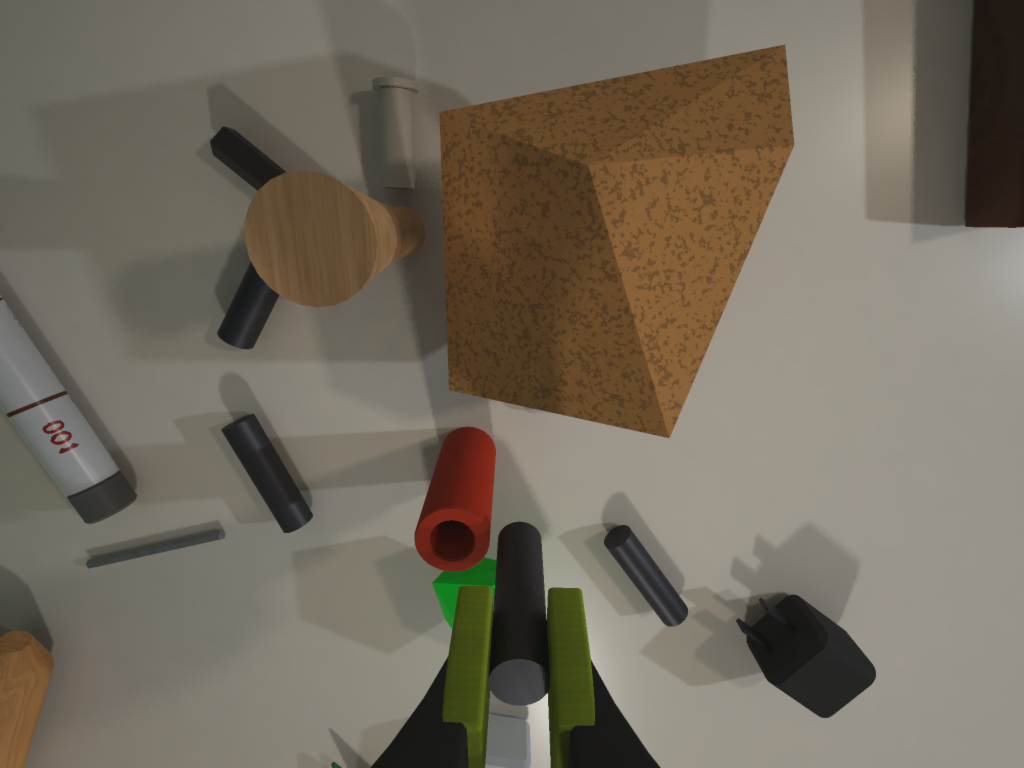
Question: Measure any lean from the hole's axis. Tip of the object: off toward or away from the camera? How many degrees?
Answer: Toward, 2°
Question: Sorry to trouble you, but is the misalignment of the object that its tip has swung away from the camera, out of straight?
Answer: No
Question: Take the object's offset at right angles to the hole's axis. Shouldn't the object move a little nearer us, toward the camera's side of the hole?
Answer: No
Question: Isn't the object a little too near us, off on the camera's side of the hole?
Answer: Yes
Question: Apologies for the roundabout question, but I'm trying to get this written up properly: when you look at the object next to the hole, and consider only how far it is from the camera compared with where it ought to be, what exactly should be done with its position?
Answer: Move it farther from the camera
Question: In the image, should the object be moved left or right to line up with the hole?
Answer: Left
